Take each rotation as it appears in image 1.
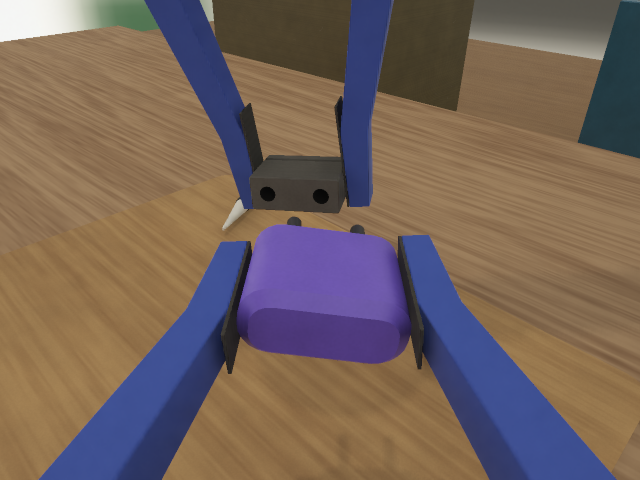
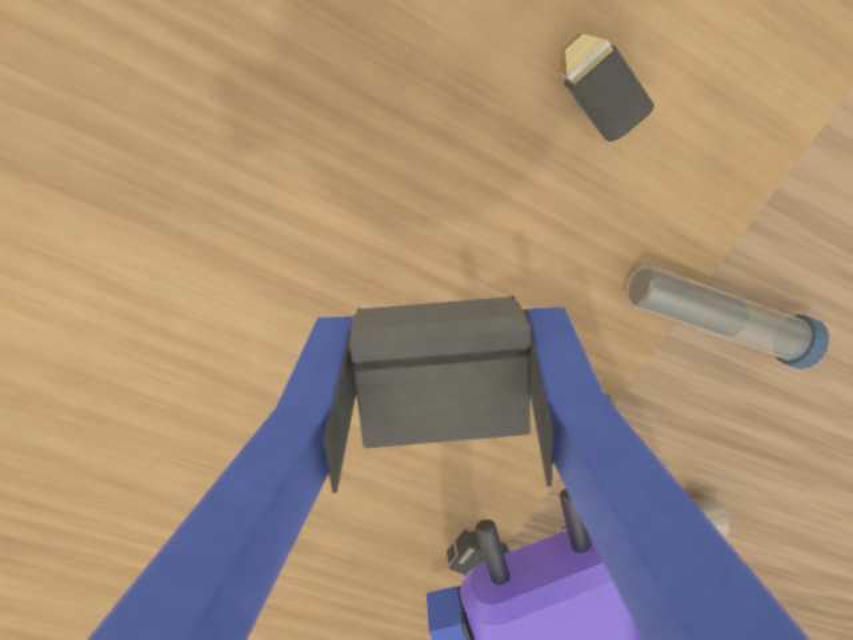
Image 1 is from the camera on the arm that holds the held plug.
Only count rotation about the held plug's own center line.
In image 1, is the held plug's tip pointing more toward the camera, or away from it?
away
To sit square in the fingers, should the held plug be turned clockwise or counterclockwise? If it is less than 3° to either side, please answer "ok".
counterclockwise
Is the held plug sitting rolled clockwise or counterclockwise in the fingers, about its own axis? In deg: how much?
clockwise, 10°
